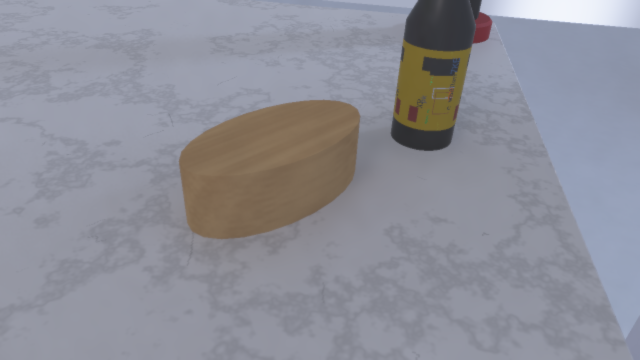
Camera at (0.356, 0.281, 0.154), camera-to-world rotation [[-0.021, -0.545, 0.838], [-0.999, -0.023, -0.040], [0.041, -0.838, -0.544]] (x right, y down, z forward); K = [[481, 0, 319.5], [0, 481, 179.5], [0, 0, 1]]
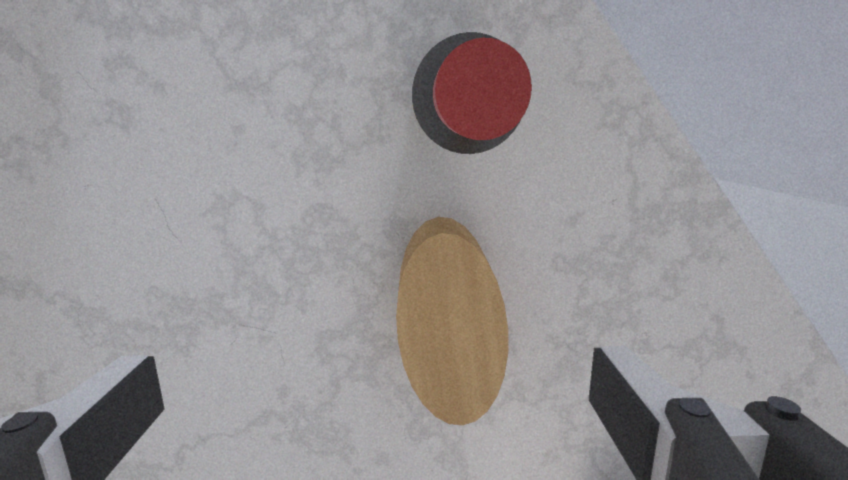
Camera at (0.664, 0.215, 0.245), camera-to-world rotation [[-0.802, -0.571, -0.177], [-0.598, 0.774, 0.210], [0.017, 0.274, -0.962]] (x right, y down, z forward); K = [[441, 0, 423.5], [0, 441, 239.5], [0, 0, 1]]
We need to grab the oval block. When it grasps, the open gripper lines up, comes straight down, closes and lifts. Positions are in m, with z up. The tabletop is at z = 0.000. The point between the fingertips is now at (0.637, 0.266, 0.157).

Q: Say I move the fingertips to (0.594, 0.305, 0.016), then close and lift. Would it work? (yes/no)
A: yes
